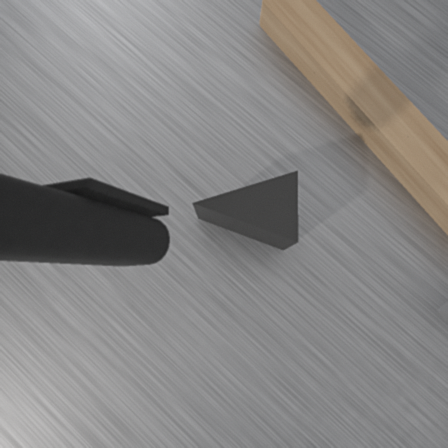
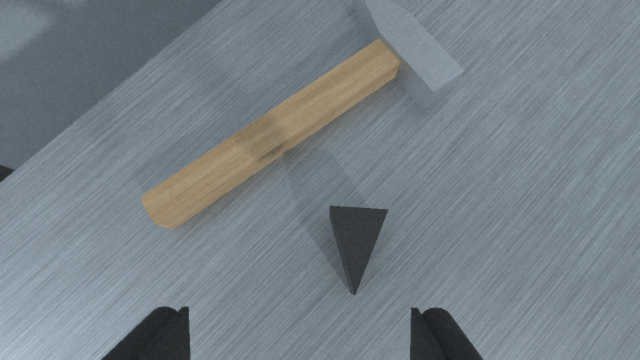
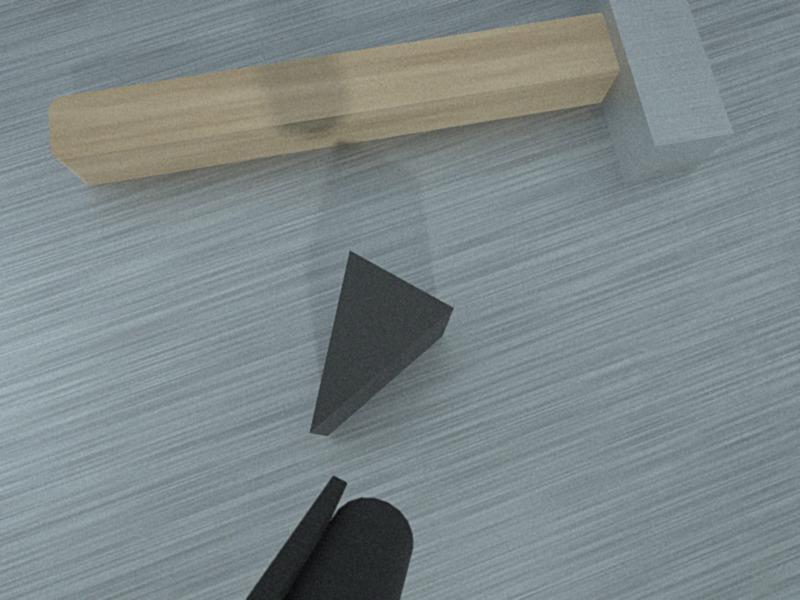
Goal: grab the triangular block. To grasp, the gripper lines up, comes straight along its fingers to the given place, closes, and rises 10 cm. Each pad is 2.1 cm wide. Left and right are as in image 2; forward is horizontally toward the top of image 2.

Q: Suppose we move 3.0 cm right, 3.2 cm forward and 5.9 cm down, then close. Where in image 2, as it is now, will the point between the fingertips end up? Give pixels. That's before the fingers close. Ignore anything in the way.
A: (364, 253)

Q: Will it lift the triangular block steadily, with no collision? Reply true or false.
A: false

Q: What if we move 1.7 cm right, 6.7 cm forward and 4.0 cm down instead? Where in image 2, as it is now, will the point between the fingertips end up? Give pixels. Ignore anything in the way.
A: (340, 180)

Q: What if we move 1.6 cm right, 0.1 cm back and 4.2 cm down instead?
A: (340, 323)

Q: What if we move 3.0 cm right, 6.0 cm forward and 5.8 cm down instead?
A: (363, 202)

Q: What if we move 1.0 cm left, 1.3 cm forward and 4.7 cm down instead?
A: (285, 292)

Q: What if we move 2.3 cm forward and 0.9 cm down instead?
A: (301, 269)

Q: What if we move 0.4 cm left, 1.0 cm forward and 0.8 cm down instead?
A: (290, 302)

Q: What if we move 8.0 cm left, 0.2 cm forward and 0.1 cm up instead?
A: (76, 327)
